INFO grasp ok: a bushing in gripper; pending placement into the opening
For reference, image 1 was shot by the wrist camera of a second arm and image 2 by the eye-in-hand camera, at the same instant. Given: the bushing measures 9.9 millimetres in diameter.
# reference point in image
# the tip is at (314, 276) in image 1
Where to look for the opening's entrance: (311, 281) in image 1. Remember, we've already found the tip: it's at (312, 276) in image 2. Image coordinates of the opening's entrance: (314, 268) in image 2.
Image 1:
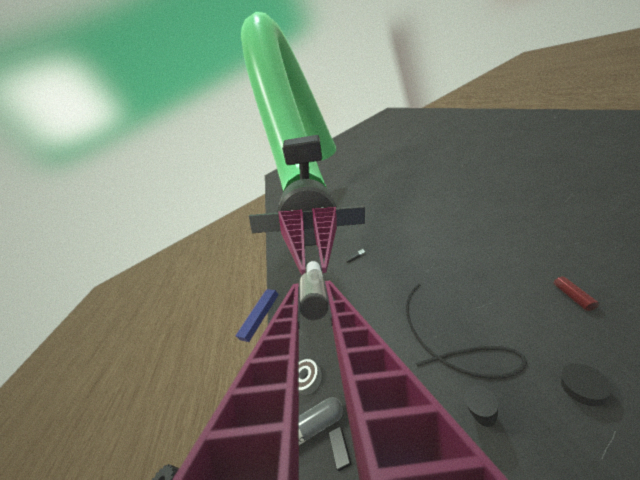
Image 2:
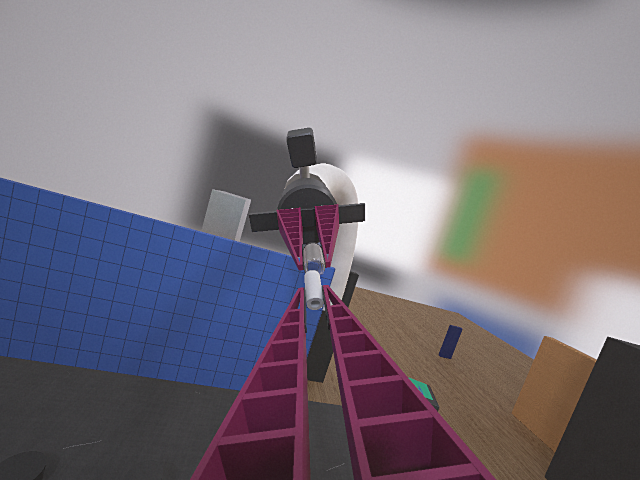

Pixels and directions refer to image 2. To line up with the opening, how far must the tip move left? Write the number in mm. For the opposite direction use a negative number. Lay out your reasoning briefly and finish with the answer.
Tip at (312, 276), opening at (314, 268)
Gap along the axis ≈ 9.0 mm
Pushed straight in, it lands at (311, 269)
Its miss has a component of 3.4 px left
Scale that way ≈ 1.5 px/mm
Offset = 3.4 / 1.5 = 2.3 mm
Answer: -2.3
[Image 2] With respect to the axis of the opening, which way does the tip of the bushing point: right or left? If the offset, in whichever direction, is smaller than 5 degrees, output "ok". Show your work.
Tip at (312, 276)
20 mm back along its center line: (314, 298)
If it were straight, that would be at (313, 294)
The difference has a component of 0.3 px right
At about 1.78 px/mm, that's 0.3 / 1.78 = 0.2 mm
Its rear end leans asin(0.2 / 20) = 1° that way, so its tip points left
Answer: ok
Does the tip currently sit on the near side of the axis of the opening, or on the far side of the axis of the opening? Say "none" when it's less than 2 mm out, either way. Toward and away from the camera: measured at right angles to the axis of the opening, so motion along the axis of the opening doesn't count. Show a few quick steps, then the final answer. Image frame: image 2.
Image 2: tip at (312, 276), opening at (314, 268)
Image 1: tip at (314, 276), opening at (311, 281)
Let g be the gap along the axis, d the offset away from image 2's camera, and s the offset to the right in image 2
s ≈ -2.2 mm
In image 2 it looks 4.8 mm out along the axis: 0.47 g + 0.88 d + 0.01 s = 4.8
In image 1 it looks 3.3 mm out along the axis: 0.44 g - 0.9 d + 0.01 s = 3.3
Solving: g = 9.0 mm, d = 0.7 mm
Answer: none
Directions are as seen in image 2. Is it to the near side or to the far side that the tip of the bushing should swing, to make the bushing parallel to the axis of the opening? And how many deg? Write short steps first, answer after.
If it were straight, the bushing would be seen about 30° from end-on
It's seen about 40° from end-on
Its rear end leans 40 - 30 = 10° to the far side, so its tip points to the near side
Answer: Far side, 10 degrees
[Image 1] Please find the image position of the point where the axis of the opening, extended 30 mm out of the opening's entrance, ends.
(310, 263)
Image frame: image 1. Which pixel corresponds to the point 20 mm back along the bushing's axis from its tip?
(313, 269)
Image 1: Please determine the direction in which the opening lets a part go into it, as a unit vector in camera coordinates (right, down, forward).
[0.07, 0.29, -0.96]
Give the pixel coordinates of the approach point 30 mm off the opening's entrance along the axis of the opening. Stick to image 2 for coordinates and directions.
(317, 293)
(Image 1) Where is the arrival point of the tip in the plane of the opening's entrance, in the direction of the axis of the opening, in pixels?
(315, 282)
